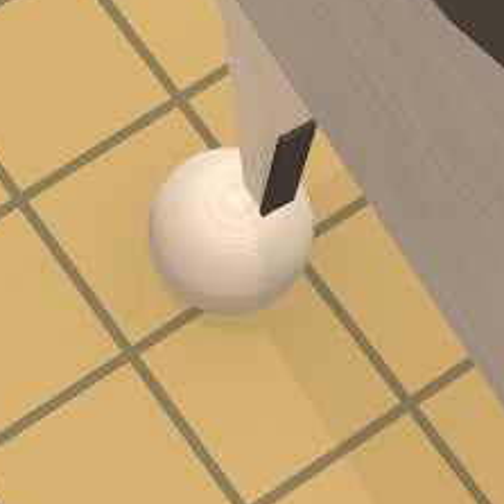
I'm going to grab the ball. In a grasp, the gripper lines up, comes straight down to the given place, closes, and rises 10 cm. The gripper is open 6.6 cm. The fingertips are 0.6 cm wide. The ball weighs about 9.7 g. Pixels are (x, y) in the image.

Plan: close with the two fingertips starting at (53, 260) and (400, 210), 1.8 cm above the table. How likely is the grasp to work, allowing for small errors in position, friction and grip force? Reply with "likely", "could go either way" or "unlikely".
likely
